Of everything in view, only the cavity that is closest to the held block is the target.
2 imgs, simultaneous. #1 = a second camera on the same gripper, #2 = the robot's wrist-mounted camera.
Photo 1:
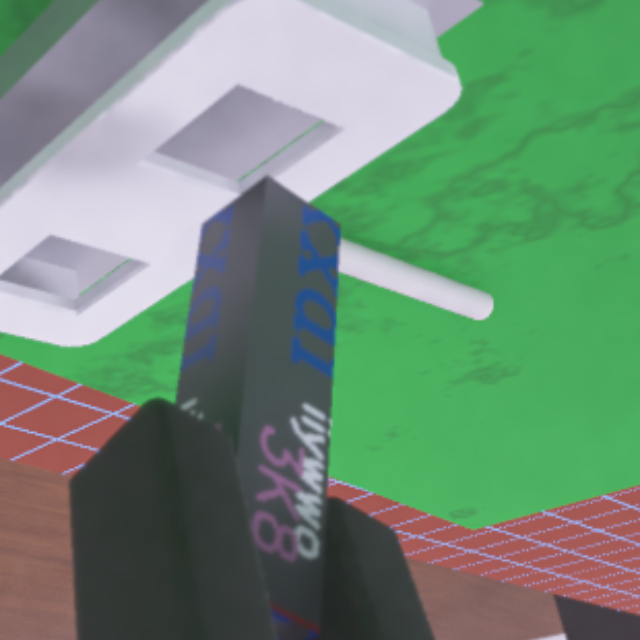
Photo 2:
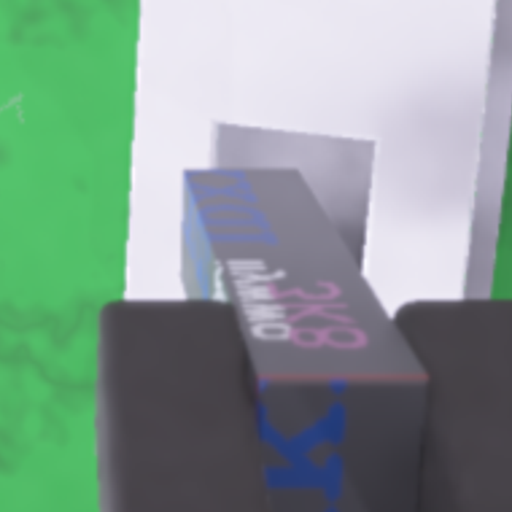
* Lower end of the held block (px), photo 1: x=270, y=222
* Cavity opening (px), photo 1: x=240, y=146
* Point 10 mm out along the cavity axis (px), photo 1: x=251, y=203
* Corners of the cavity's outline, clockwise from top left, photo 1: x=142, y=163, x=238, y=87, x=339, y=129, x=241, y=198
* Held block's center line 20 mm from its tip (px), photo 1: x=259, y=328
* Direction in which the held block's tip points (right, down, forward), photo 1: [0.20, -0.78, 0.60]
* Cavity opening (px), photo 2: x=288, y=208
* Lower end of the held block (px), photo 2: x=237, y=222
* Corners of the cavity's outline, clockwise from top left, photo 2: x=216, y=123, x=375, y=141, x=360, y=293, x=206, y=270
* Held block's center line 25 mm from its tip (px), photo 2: x=268, y=293
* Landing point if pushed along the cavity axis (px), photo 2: x=255, y=197
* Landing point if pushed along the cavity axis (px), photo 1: x=257, y=157
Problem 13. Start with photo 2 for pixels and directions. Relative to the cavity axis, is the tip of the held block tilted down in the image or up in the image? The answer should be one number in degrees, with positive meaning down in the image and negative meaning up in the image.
0
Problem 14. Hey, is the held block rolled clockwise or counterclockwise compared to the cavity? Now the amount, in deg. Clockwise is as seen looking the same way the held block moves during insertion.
2 degrees counterclockwise
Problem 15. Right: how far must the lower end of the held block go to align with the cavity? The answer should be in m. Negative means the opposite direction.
0.0044
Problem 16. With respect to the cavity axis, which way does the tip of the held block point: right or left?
Left
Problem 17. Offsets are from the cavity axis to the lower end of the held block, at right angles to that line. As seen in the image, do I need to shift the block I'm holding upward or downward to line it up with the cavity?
downward
